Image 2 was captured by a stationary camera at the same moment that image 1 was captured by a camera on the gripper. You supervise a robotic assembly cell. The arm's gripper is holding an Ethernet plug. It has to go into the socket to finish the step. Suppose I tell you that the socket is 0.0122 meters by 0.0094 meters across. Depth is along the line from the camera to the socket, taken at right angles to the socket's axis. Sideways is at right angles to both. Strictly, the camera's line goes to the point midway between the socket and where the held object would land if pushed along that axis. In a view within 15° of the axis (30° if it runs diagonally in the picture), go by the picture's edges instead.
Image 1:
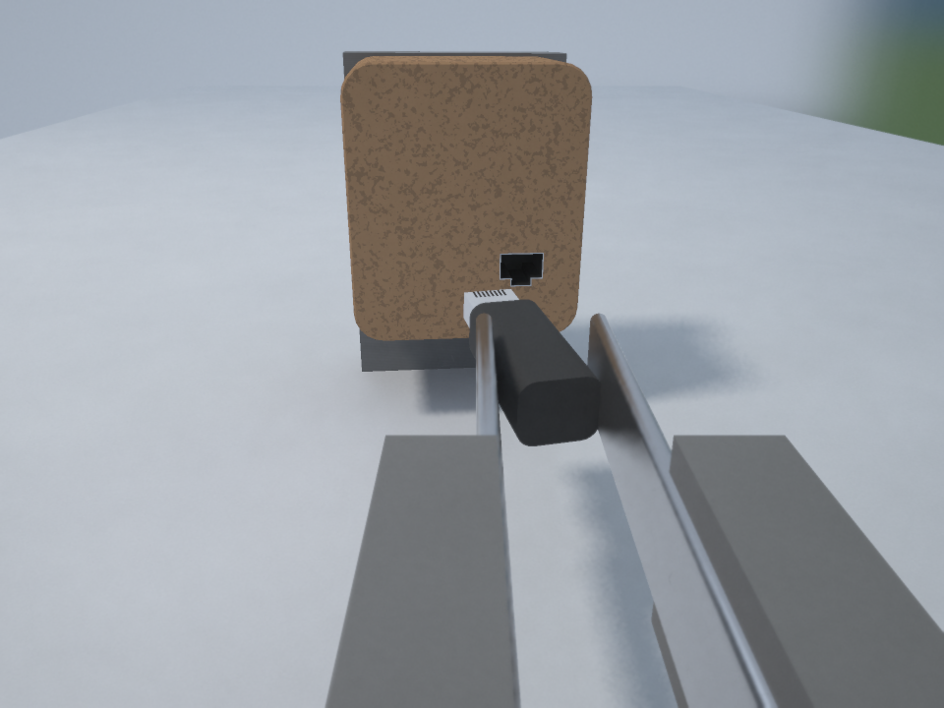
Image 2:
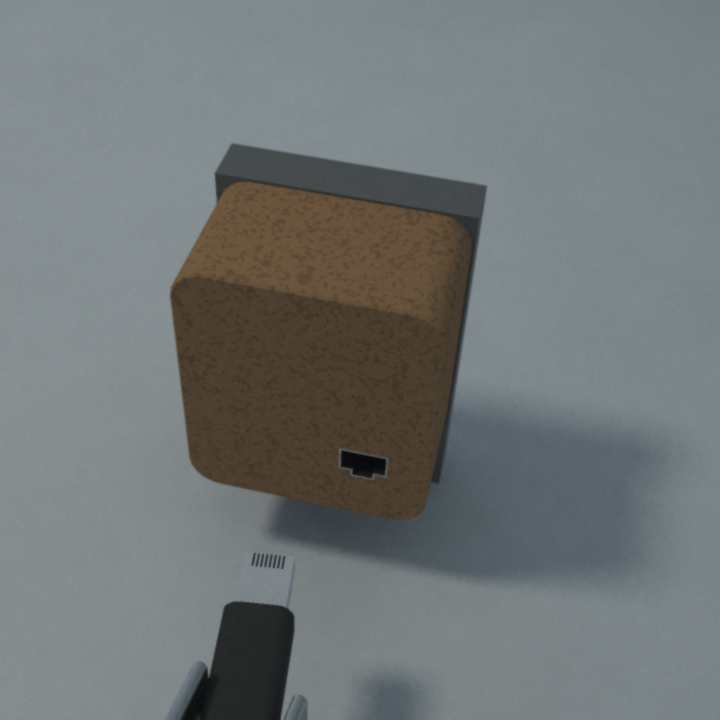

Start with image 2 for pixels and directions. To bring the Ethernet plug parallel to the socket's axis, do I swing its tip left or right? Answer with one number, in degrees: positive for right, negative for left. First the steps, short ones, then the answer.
Tip at [270, 560]
30 mm back along its center line: [248, 679]
If it were straight, that would be at [231, 674]
The difference has a component of 17.8 px right
At about 4.63 px/mm, that's 17.8 / 4.63 = 3.8 mm
Its tail end leans asin(3.8 / 30) = 7° that way, so its tip points left
Answer: +7

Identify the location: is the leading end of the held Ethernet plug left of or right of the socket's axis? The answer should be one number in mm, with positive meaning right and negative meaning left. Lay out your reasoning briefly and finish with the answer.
Tip at [270, 560], socket at [363, 462]
Gap along the axis ≈ 36.2 mm
Pushed straight in, it lands at [309, 446]
Its miss has a component of 56.1 px left
Scale that way ≈ 3.83 px/mm
Offset = 56.1 / 3.83 = 14.6 mm
Answer: -14.6

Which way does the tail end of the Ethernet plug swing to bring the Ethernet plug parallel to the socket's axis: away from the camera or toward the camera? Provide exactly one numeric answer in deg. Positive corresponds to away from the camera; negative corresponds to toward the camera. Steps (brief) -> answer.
Tip at [270, 560]
30 mm back along its center line: [248, 679]
If it were straight, that would be at [231, 674]
The difference has a component of 0.5 px away from the camera
At about 2.13 px/mm, that's 0.5 / 2.13 = 0.2 mm
Its tail end leans asin(0.2 / 30) = 0° that way
Answer: 0

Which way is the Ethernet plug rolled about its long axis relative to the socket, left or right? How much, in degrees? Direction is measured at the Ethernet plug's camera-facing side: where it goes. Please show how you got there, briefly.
Across its tip, its midline runs from [246, 557] to [294, 562]
Matched to the socket, that would run from [246, 557] to [294, 562]
So it's rolled about 0°
Answer: 0 deg
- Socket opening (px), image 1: [521, 266]
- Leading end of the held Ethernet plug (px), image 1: [487, 303]
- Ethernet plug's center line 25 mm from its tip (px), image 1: [515, 346]
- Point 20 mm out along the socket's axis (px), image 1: [533, 288]
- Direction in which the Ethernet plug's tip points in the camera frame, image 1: [-0.23, -0.43, 0.88]
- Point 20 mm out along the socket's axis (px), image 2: [345, 524]
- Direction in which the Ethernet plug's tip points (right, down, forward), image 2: [0.09, -0.72, 0.69]
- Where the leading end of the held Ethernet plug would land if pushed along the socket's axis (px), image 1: [471, 259]
